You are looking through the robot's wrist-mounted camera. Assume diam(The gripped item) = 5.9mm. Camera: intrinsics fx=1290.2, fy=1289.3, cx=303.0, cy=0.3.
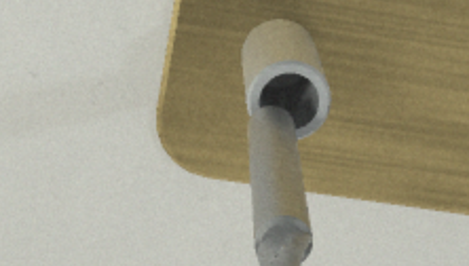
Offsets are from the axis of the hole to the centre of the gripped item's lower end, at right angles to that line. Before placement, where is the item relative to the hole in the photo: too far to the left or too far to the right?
It's too far to the left.

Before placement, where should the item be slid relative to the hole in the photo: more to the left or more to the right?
It should be slid more to the right.

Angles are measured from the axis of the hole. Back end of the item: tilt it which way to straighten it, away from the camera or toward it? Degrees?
Toward the camera, 2°

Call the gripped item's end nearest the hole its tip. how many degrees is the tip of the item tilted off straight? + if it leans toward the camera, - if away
+2°

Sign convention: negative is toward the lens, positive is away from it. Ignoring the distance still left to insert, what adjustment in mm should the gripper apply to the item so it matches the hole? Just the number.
-2

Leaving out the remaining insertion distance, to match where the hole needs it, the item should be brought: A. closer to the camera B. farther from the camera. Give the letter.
A

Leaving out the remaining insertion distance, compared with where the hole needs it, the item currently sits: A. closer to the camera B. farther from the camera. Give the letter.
B
